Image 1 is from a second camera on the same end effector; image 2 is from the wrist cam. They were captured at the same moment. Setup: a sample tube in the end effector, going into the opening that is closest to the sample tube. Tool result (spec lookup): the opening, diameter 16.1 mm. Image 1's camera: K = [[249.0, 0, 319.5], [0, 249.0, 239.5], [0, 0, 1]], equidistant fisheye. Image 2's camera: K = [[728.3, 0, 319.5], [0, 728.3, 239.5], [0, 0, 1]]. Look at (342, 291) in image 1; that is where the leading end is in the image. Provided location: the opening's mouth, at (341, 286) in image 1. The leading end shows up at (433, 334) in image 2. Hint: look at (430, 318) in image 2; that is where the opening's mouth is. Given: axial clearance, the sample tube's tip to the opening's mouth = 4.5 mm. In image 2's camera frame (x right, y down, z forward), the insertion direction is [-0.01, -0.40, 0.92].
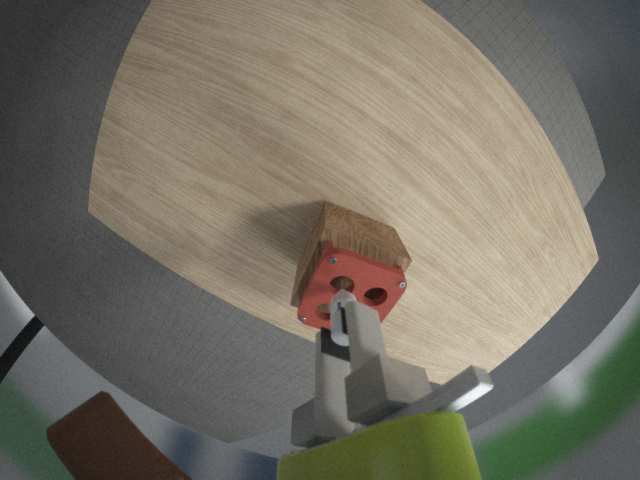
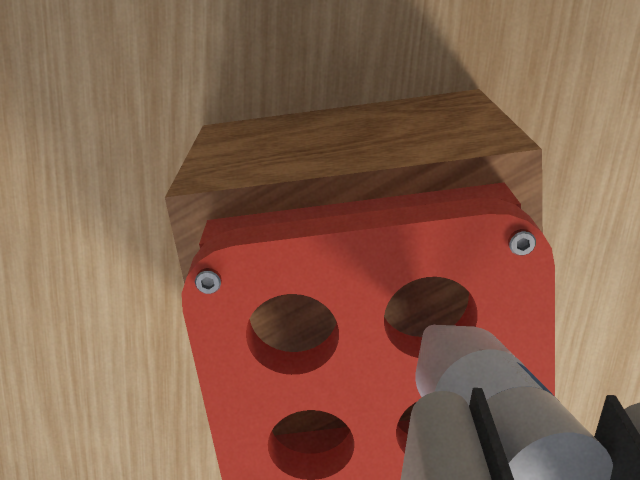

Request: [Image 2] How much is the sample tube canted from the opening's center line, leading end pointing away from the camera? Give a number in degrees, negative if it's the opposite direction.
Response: 3
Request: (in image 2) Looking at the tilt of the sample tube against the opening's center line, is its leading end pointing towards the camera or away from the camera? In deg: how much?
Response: away, 3°
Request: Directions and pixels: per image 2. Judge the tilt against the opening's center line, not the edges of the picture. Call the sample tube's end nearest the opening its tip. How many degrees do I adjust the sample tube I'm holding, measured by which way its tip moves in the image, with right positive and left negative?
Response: 11°
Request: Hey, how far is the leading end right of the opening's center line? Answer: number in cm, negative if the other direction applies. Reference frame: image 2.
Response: 0.0
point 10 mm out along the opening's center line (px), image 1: (342, 297)
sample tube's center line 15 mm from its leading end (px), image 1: (343, 304)
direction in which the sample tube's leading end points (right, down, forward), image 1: [0.03, -0.28, 0.96]
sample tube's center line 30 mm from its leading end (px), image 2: (510, 432)
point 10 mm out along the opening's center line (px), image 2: (440, 350)
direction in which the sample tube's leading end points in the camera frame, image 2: [-0.18, -0.29, 0.94]
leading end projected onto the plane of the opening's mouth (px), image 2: (429, 321)
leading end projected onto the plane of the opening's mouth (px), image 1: (342, 287)
